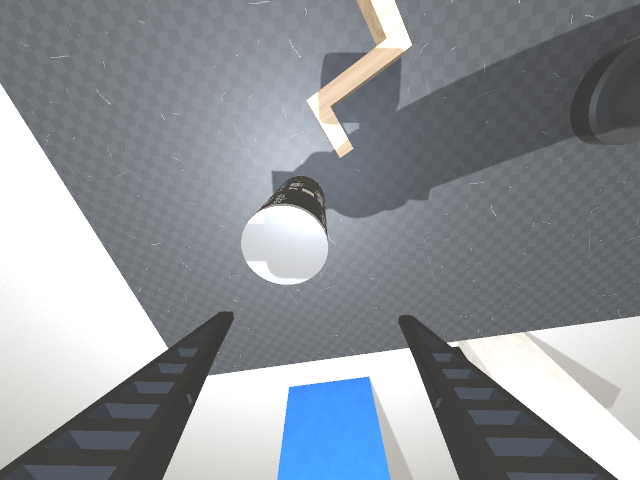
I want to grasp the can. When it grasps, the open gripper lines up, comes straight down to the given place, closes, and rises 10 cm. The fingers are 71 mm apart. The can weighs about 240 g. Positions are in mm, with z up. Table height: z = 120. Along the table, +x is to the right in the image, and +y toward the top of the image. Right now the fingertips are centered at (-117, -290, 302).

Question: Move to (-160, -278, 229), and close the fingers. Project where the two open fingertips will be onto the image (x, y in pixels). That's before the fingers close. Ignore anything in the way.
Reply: (206, 229) and (307, 232)

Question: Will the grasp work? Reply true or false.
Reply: false

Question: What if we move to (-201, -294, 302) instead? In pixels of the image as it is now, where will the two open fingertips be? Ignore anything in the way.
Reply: (42, 321) and (205, 324)

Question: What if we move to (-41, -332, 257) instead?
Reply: (377, 317) and (479, 319)

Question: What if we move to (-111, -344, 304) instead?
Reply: (260, 400) and (397, 403)

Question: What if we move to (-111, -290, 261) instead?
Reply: (269, 266) and (387, 269)

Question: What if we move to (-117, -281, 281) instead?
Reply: (246, 271) and (387, 274)

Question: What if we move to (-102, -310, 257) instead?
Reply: (286, 290) and (395, 293)

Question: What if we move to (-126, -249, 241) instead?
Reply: (244, 191) and (360, 194)

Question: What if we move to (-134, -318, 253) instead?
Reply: (241, 296) and (345, 298)
